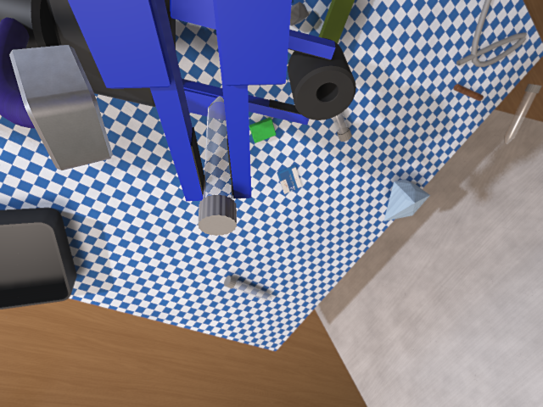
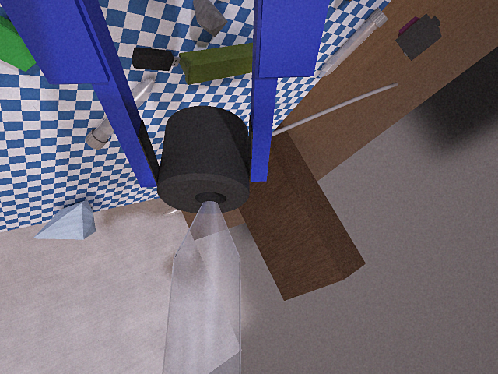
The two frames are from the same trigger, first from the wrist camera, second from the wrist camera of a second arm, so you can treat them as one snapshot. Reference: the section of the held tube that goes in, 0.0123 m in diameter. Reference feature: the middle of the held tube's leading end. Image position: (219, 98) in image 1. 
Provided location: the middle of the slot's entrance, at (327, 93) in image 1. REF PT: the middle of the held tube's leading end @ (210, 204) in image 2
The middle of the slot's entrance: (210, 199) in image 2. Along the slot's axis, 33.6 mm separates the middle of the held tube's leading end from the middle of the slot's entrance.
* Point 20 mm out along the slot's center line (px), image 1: (333, 111)
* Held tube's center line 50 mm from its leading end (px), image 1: (218, 165)
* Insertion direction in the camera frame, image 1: [-0.09, -0.81, 0.58]
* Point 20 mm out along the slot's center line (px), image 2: (208, 240)
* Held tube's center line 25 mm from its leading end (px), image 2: (203, 346)
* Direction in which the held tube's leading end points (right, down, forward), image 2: [-0.02, -0.90, 0.45]
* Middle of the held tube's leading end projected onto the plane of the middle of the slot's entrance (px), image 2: (216, 81)
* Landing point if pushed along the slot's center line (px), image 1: (220, 65)
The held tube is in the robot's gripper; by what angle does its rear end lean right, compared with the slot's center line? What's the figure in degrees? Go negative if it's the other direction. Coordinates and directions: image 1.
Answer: 0
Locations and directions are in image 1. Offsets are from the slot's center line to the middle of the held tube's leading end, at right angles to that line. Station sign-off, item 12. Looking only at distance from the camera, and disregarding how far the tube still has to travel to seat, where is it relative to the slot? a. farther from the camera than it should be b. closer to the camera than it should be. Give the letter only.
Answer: b
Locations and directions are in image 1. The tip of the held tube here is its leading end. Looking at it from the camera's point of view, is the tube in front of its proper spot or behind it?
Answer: front
